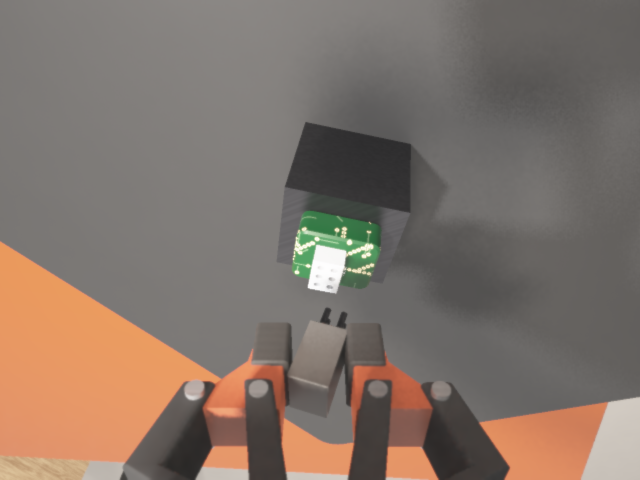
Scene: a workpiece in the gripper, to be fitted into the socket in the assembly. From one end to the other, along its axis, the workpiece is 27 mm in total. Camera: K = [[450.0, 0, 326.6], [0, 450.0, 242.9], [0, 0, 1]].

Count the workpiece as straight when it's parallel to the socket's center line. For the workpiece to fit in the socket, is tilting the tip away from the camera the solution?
No
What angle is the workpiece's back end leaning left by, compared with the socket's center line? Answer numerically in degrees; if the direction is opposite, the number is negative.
10
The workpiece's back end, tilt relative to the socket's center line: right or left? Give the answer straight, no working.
left
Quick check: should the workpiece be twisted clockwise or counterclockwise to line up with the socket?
clockwise
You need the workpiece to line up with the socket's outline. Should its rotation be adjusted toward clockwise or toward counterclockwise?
It should be adjusted toward clockwise.
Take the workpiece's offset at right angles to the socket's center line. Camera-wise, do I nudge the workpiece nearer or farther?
farther
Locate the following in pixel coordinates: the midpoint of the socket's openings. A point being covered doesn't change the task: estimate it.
[325, 278]
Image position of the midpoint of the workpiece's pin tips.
[335, 322]
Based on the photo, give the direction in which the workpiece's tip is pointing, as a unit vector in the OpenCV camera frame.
[0.30, -0.63, 0.71]
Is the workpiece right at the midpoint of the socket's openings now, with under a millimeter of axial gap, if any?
no
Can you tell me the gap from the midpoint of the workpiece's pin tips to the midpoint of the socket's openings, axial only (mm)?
30
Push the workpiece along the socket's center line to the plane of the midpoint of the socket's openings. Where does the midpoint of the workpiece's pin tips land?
[345, 251]
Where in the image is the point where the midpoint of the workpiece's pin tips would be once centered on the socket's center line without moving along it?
[312, 347]
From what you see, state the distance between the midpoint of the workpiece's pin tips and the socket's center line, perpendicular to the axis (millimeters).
18
